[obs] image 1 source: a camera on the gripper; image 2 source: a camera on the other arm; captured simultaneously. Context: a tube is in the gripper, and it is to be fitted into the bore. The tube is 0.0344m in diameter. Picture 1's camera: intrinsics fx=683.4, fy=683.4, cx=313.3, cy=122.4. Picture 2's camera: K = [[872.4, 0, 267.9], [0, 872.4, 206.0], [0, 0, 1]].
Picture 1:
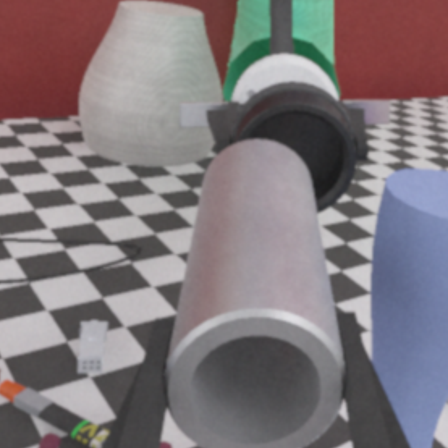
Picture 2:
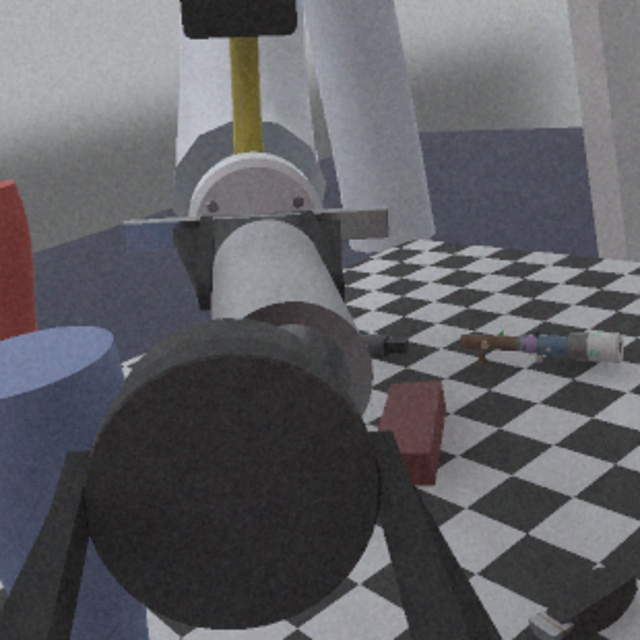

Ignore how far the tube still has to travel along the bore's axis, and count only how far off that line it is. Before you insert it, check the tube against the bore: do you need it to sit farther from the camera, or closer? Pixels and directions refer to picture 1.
Farther

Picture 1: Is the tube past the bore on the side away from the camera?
No

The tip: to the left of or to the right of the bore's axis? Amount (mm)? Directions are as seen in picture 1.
left, 13.1 mm

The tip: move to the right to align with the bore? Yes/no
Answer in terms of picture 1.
yes

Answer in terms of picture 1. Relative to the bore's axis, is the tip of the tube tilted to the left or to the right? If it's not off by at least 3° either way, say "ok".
ok
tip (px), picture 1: (257, 190)
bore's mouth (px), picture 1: (295, 162)
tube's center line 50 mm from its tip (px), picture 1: (256, 273)
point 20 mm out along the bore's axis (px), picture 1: (298, 185)
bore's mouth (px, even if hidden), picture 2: (231, 431)
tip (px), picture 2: (291, 380)
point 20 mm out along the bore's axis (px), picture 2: (229, 390)
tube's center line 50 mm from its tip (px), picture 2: (276, 311)
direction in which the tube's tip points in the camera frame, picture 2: [0.06, 0.17, -0.98]
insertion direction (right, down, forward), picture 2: [0.06, 0.17, -0.98]
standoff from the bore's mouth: 23.4 mm
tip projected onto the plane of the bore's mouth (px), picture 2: (302, 427)
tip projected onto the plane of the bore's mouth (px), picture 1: (257, 163)
